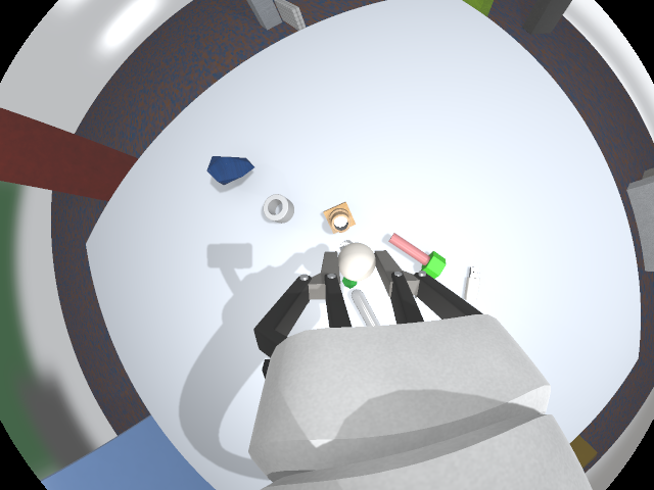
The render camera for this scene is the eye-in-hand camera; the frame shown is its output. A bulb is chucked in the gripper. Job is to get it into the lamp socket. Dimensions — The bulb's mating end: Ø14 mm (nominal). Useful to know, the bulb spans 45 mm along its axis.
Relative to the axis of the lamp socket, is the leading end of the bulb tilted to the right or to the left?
Left
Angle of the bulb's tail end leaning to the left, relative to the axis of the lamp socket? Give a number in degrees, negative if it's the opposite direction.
-7
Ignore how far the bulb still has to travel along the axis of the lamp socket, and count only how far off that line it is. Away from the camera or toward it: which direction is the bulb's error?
Away from the camera.
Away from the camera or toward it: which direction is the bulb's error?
Away from the camera.
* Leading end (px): (347, 247)
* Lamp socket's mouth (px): (341, 223)
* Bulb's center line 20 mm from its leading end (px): (353, 256)
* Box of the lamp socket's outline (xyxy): [333, 216, 348, 230]
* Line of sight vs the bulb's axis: 24°
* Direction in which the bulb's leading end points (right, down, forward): [-0.13, -0.36, 0.93]
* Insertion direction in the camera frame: [0.00, -0.36, 0.93]
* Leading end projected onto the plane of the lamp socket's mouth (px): (344, 233)
